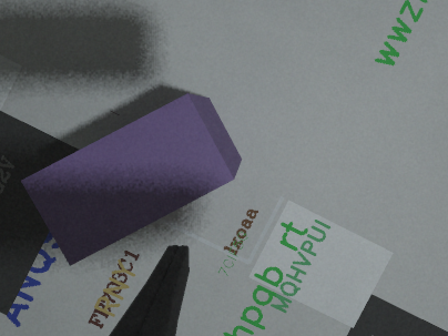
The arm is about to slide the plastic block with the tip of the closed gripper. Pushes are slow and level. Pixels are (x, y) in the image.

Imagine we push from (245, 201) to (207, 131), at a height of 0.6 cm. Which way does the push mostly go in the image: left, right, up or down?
up

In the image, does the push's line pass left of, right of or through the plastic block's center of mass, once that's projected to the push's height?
Right of it

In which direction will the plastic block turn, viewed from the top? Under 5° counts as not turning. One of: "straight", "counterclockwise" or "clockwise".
counterclockwise
